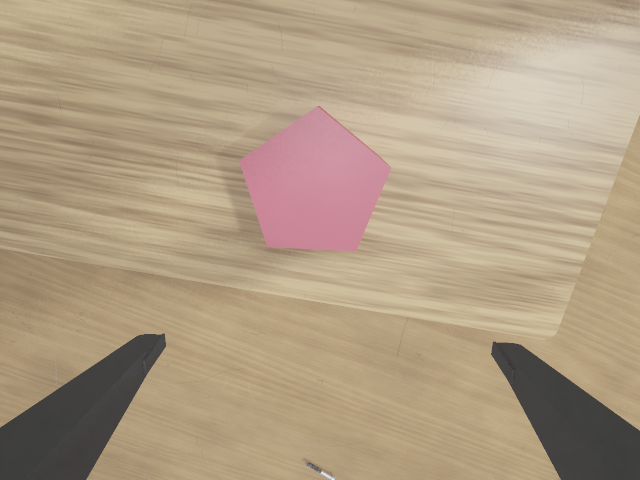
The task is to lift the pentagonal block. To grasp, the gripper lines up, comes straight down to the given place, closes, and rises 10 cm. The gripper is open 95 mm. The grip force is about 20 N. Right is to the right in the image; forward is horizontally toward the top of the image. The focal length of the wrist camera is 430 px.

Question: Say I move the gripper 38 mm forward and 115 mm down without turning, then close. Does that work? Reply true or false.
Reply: true

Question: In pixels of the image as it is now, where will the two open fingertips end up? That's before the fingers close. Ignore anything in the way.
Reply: [238, 162] and [421, 165]

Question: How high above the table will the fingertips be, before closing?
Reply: 18 mm

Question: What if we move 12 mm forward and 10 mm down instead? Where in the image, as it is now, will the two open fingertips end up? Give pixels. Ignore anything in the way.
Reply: [174, 289] and [484, 295]
